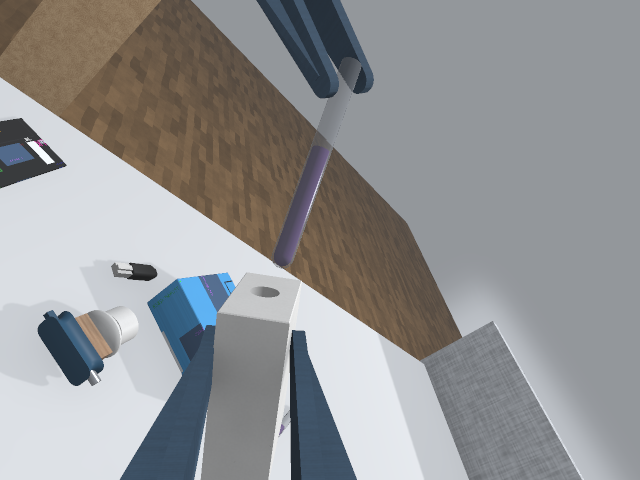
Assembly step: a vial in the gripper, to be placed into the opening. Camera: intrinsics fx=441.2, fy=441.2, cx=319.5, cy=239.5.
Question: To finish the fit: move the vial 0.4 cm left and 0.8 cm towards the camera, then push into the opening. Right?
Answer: Not yet. Tilt the vial's rear end 13° left and 20° towards the camera, pivoting on its tip. Then make that move, and push it straight in.
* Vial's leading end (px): x=279, y=267
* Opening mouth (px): x=264, y=291
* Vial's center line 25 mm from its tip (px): x=300, y=208
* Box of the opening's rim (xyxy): [249, 286, 279, 297]
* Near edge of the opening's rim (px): x=264, y=297
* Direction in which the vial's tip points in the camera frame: [-0.32, 0.93, -0.15]
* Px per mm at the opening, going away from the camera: 0.9
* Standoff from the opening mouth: 0.7 cm
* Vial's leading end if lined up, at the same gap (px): x=267, y=272
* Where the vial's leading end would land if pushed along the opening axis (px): x=276, y=285
